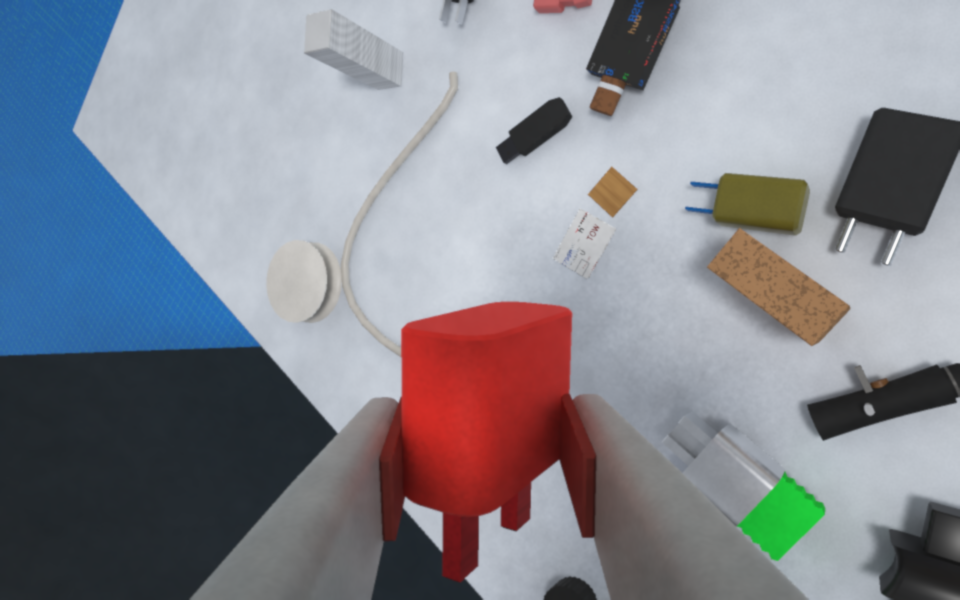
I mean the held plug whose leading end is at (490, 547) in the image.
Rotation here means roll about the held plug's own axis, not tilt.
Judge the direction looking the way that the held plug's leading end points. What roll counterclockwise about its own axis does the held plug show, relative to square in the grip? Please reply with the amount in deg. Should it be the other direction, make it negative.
-31

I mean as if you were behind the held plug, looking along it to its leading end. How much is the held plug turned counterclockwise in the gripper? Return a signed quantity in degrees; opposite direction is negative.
-31

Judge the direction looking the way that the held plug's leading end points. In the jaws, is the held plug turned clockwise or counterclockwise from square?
clockwise
